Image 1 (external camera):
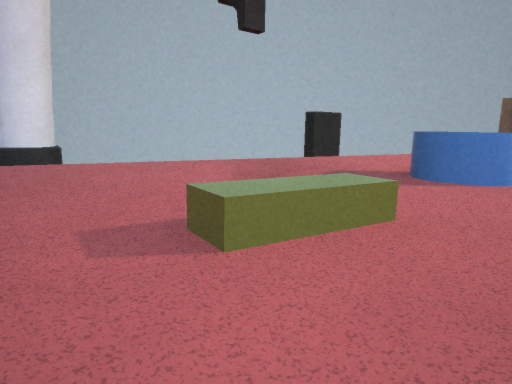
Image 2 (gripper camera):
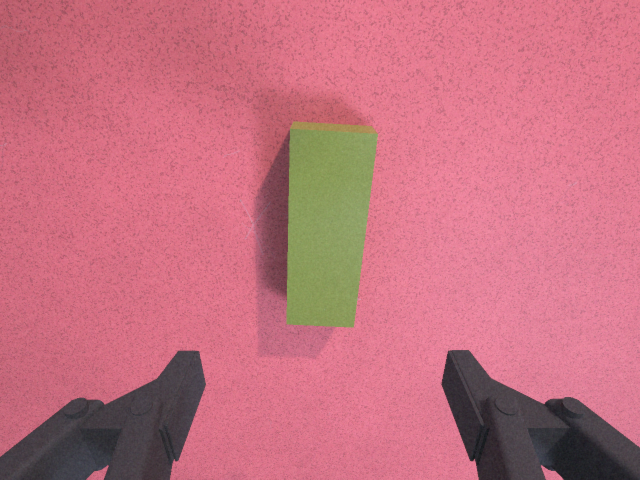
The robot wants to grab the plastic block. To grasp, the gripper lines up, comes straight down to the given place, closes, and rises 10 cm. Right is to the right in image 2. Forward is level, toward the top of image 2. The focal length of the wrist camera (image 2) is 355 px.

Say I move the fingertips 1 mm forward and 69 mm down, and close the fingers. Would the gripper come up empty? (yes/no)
yes

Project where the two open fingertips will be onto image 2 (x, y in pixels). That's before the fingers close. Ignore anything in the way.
[247, 253] and [399, 253]

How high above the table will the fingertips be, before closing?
30 mm
